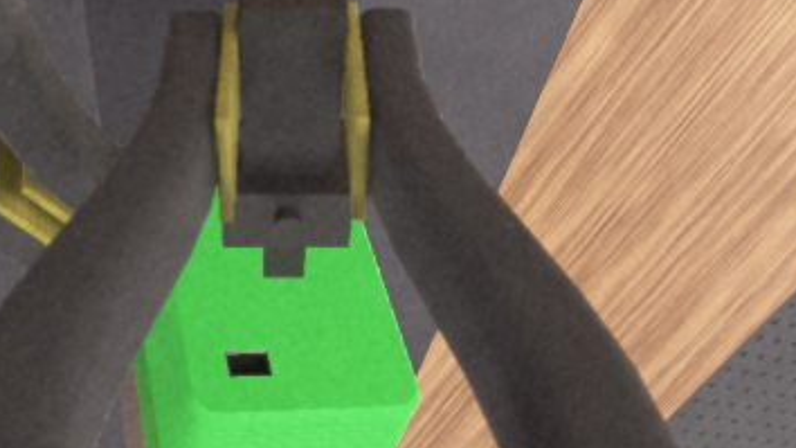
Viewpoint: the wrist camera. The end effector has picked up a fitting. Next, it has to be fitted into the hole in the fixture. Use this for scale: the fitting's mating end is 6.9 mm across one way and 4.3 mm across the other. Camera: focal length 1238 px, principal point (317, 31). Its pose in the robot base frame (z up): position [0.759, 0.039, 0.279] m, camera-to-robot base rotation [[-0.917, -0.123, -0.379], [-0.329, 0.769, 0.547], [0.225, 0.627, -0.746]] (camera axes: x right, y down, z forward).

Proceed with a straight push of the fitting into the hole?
No. Swing the fitting's tail end 9° right and 16° farther from the camera, pivoting on its tip. Roll it 10° counterclockwise, as seen from its tail end. Then slide it straight in.

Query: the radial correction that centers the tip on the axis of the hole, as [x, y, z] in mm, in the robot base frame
[-0.1, 0.0, -0.1]

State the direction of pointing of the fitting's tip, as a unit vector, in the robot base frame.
[-0.33, 0.93, -0.16]

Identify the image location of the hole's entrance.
(248, 363)

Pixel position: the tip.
(283, 267)

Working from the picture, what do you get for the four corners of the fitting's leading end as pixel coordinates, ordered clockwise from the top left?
(262, 256), (303, 256), (304, 279), (262, 278)

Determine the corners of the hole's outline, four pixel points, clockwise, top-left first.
(226, 352), (265, 352), (270, 373), (231, 374)

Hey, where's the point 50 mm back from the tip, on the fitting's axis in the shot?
(290, 82)

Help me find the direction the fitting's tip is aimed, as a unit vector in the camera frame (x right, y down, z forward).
[-0.04, 0.65, 0.76]

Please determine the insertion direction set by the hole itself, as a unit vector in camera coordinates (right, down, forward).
[-0.26, 0.78, 0.57]

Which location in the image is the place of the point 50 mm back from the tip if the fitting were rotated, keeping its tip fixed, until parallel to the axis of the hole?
(367, 36)

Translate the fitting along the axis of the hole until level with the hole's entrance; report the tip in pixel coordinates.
(248, 363)

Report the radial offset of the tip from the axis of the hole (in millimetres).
0 mm
